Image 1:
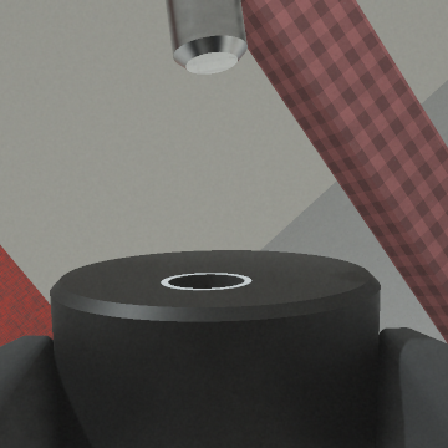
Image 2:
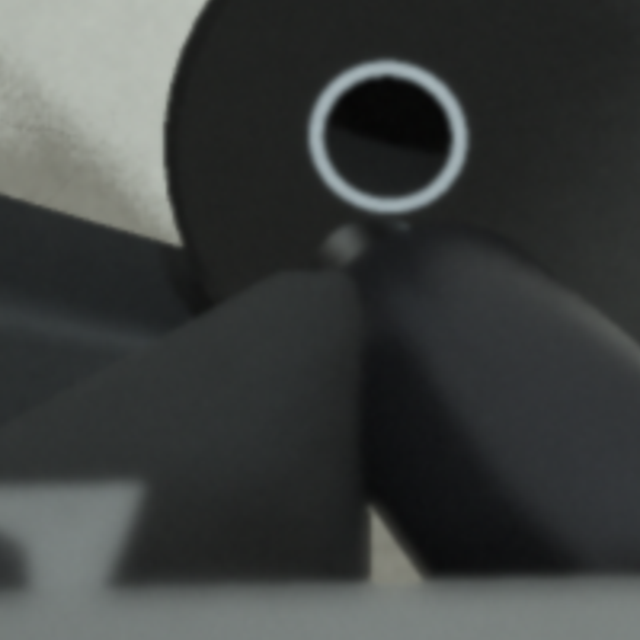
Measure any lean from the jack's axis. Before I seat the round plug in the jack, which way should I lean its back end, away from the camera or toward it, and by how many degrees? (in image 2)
Away from the camera, by 7 degrees.
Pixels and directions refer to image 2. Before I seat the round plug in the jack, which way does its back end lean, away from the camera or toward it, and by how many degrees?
Toward the camera, by 7 degrees.
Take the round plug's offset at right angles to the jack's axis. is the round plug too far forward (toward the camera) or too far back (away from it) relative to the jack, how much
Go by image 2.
too far back, 1.2 mm
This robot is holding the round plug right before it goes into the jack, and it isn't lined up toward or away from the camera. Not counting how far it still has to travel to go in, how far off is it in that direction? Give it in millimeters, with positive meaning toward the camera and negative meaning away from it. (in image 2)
-1.2 mm
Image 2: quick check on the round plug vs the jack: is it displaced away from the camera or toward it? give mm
away from the camera, 1.2 mm
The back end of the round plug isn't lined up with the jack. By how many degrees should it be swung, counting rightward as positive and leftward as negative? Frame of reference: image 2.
-19°
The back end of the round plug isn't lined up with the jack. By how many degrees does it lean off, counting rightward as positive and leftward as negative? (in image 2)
+19°
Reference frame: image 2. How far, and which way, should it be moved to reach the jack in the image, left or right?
0.7 mm left
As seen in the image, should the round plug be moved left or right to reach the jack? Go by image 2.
Left
